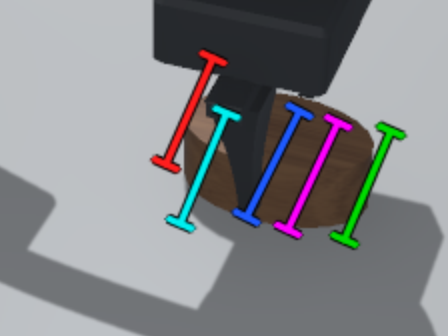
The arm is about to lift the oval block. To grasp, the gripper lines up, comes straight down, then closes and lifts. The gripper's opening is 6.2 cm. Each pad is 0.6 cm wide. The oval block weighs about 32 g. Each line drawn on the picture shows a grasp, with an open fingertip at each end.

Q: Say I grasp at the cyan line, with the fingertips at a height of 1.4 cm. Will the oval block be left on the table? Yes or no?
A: Yes
